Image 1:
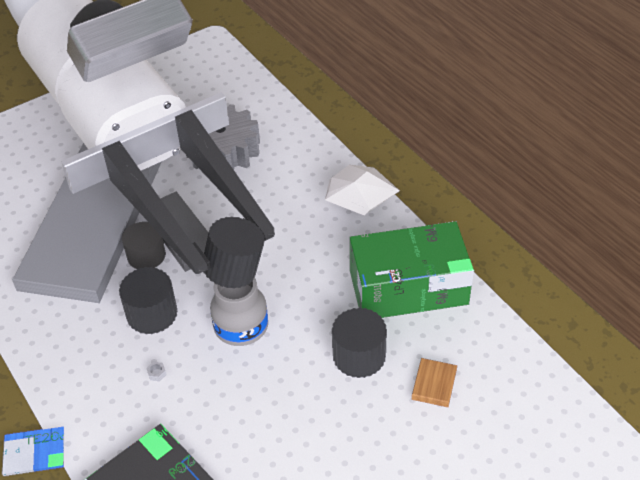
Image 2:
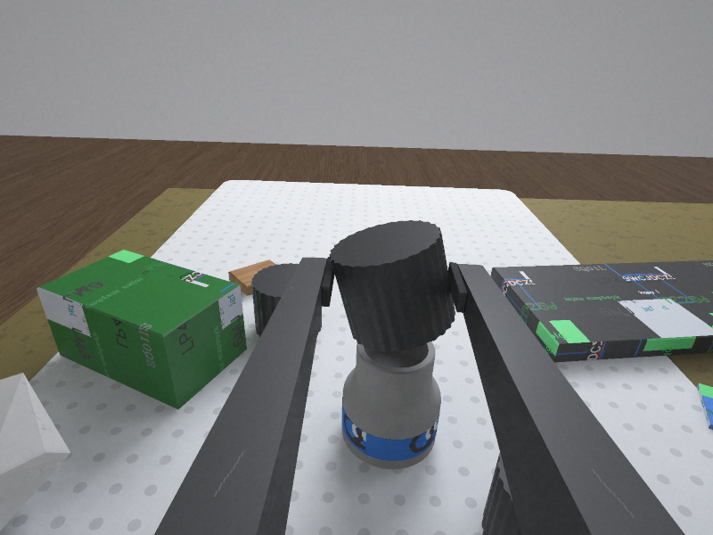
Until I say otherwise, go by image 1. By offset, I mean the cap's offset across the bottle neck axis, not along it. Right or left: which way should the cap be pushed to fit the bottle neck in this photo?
It should be pushed to the right.
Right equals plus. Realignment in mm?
2.1 mm
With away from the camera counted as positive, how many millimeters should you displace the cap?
-2.8 mm
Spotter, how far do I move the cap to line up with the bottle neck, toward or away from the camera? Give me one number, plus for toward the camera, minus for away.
+2.8 mm
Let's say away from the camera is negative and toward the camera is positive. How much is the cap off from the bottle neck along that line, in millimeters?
-2.8 mm
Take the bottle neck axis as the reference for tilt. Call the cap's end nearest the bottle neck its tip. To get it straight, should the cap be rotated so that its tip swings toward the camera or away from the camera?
Away from the camera
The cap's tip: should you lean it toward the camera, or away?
away
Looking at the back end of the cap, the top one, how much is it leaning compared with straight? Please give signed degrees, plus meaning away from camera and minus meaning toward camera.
+3°
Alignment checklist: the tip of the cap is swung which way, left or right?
left
